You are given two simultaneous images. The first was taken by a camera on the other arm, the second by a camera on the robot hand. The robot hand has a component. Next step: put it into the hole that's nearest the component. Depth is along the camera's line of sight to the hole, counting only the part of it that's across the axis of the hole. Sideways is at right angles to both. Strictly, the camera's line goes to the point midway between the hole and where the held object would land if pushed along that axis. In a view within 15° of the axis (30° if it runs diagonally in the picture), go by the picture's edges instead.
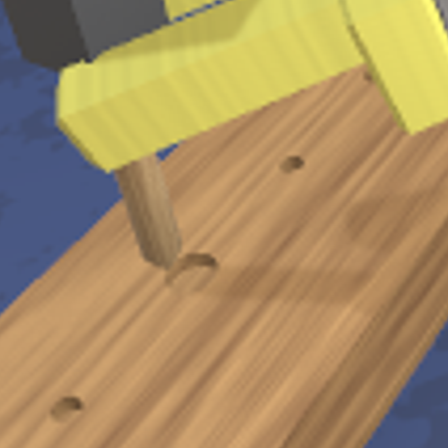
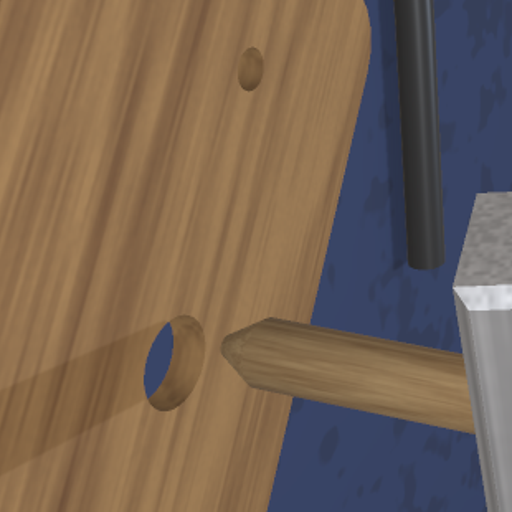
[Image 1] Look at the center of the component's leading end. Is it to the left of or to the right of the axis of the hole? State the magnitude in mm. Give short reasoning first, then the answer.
Tip at (167, 265), hole at (191, 273)
Gap along the axis ≈ 3.1 mm
Pushed straight in, it lands at (171, 277)
Its miss has a component of 20.8 px to the left
Scale that way ≈ 6.61 px/mm
Offset = 20.8 / 6.61 = 3.1 mm
Answer: Left, 3.1 mm

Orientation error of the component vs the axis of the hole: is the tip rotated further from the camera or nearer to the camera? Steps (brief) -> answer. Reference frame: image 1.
If it were straight, the component would be seen about 43° from end-on
It's seen about 45° from end-on
Its rear end leans 45 - 43 = 2° further from the camera, so its tip points nearer to the camera
Answer: Nearer
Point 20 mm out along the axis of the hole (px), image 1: (165, 187)
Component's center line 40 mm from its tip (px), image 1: (105, 67)
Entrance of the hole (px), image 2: (175, 362)
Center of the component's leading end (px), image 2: (226, 345)
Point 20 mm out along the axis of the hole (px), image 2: (377, 396)
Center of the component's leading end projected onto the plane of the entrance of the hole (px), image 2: (197, 340)

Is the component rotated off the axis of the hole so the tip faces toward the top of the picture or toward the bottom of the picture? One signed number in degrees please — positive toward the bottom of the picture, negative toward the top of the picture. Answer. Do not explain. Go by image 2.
-2

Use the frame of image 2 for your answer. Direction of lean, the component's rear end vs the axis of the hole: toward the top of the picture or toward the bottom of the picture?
Down
